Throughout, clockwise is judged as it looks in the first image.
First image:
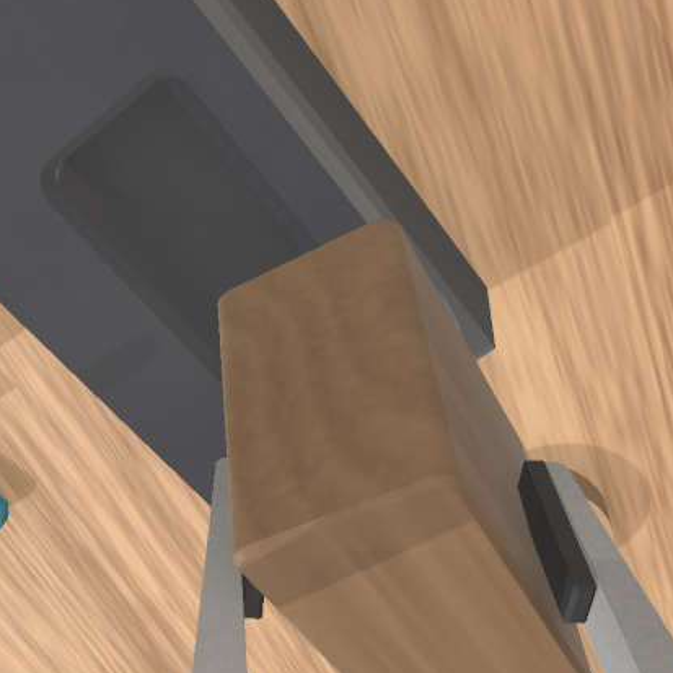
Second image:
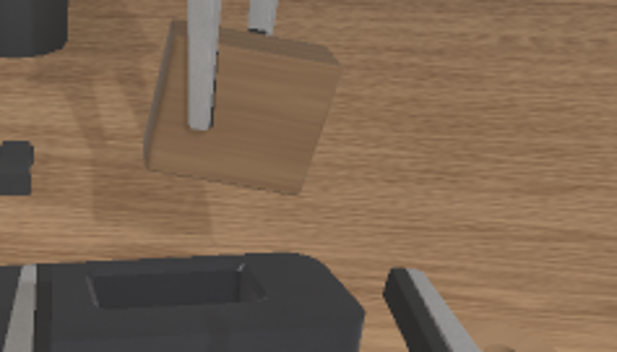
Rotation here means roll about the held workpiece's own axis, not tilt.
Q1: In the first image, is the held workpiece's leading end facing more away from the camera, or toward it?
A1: away
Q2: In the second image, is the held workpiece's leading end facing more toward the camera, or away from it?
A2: away
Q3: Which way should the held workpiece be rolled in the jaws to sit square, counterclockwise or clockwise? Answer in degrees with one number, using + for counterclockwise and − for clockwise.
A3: -32
